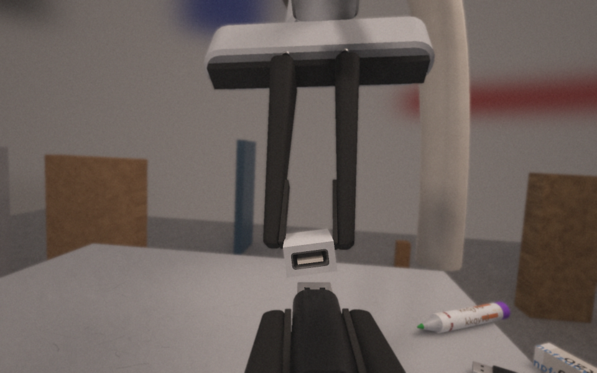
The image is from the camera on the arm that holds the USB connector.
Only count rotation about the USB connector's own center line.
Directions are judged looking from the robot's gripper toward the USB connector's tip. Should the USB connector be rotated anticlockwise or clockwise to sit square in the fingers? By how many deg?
0 degrees
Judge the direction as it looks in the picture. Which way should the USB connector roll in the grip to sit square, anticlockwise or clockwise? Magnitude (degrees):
0 degrees
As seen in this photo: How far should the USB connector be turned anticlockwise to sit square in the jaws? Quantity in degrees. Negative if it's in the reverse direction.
0
